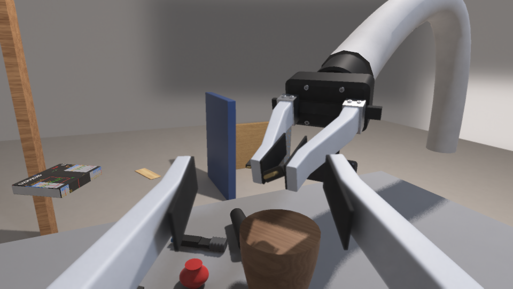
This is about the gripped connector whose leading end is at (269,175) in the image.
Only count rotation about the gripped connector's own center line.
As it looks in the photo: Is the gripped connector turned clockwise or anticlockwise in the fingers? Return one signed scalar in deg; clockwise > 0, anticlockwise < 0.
-30
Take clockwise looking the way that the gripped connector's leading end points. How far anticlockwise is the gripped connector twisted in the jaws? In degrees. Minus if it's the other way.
-30
